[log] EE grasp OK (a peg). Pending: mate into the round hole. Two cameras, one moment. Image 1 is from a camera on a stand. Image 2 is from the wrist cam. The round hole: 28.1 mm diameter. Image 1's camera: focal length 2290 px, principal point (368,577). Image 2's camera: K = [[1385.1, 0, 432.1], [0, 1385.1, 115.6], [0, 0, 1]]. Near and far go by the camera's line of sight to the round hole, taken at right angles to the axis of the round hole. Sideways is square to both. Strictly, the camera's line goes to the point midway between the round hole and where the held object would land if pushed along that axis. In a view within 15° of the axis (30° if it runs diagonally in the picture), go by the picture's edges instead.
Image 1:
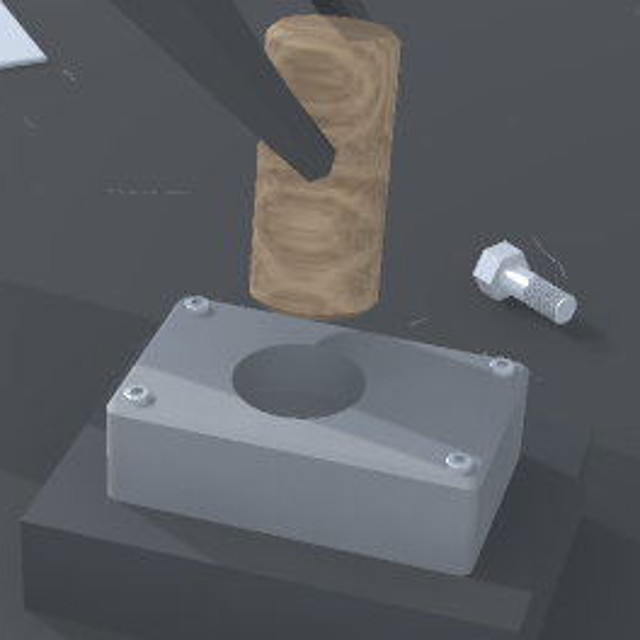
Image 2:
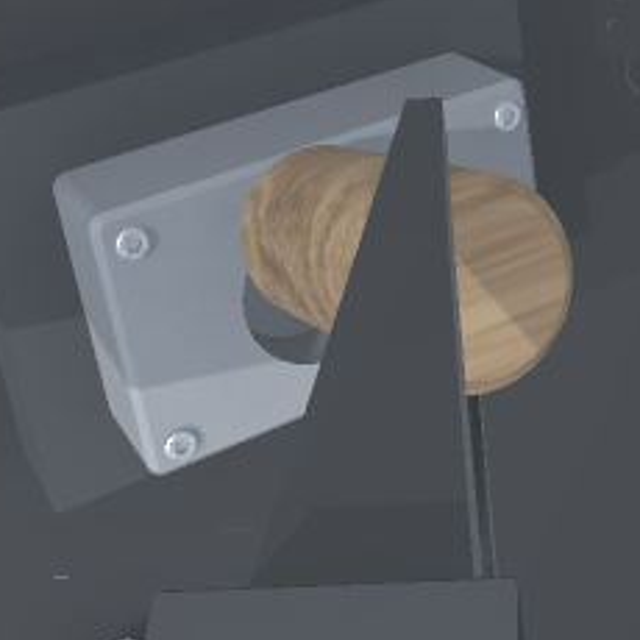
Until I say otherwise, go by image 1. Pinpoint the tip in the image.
(312,302)
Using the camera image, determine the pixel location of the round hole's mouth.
(299,380)
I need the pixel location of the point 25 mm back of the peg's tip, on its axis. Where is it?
(321,187)
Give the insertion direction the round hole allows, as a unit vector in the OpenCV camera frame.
[-0.06, 0.78, 0.62]
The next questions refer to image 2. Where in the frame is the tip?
(320,229)
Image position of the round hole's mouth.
(321,286)
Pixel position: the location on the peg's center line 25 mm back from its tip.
(379,250)
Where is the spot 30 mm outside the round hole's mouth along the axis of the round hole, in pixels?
(404,357)
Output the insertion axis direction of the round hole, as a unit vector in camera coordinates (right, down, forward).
[-0.48, -0.25, 0.84]
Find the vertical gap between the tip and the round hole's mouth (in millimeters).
10.0
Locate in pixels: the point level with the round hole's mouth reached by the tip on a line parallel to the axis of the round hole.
(295,210)
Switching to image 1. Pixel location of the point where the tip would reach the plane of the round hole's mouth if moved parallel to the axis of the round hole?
(311,342)
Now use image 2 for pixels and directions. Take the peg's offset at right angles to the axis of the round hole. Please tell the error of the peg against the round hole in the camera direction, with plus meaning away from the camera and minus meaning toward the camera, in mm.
-13.3 mm
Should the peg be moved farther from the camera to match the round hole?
Yes
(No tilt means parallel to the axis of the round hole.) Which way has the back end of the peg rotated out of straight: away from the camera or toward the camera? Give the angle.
Toward the camera, 12°
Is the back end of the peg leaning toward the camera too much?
Yes
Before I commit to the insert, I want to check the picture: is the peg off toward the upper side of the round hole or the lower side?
It's off toward the upper side in the picture.
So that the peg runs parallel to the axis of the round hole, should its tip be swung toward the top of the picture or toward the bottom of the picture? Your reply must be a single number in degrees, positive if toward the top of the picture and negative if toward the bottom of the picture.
6
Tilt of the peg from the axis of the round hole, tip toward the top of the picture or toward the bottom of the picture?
down
